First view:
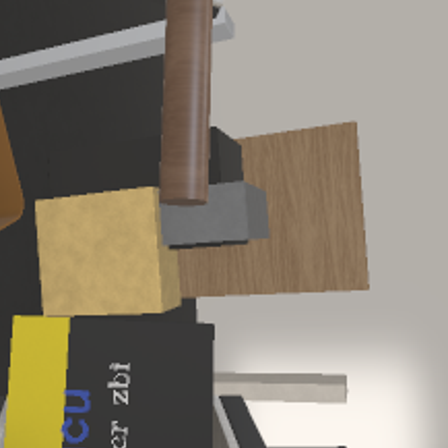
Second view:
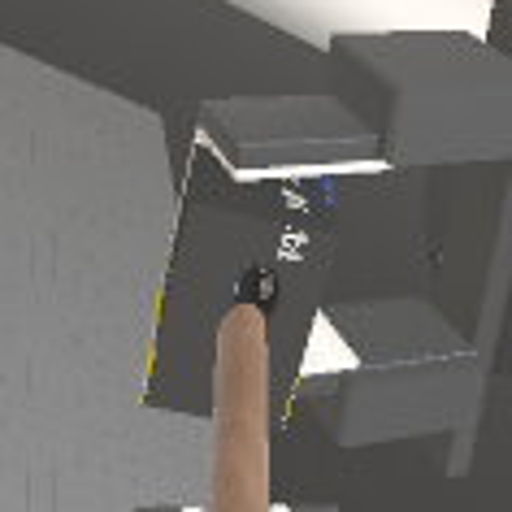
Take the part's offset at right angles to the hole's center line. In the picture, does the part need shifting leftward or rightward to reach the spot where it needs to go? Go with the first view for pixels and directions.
It needs shifting leftward.
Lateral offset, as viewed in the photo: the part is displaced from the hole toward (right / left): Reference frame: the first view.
Right
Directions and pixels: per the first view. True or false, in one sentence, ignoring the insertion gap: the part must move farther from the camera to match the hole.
False, it must not move farther from the camera.
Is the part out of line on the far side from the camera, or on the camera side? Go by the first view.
On the far side from the camera, 3.7 mm.
